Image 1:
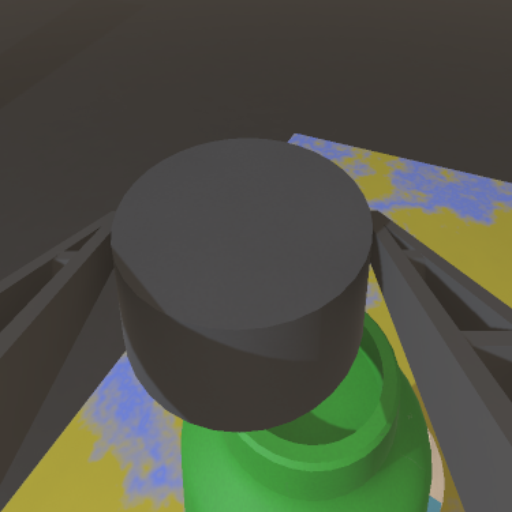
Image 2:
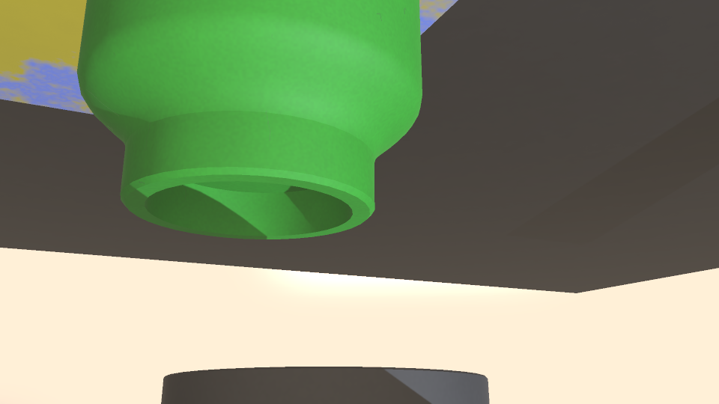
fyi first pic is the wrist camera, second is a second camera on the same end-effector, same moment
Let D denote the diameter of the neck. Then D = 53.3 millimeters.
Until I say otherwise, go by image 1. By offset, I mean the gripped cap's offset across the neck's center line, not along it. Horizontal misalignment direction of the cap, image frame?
left
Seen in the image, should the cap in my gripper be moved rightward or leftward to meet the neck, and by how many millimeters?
Rightward, 16.7 mm
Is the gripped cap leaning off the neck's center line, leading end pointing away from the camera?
yes
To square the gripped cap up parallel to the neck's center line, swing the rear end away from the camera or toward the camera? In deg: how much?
away, 3°
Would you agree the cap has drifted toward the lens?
Yes
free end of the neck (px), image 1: (306, 359)
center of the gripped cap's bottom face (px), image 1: (245, 298)
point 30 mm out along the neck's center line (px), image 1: (309, 277)
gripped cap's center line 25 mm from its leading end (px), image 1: (243, 217)
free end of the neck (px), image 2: (251, 212)
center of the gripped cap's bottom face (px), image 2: (327, 379)
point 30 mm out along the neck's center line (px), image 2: (244, 356)
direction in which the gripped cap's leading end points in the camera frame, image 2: [0.00, -0.95, 0.33]
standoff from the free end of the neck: 34.7 mm
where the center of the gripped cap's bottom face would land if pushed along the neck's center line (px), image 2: (329, 198)
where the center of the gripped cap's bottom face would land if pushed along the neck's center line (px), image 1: (246, 399)
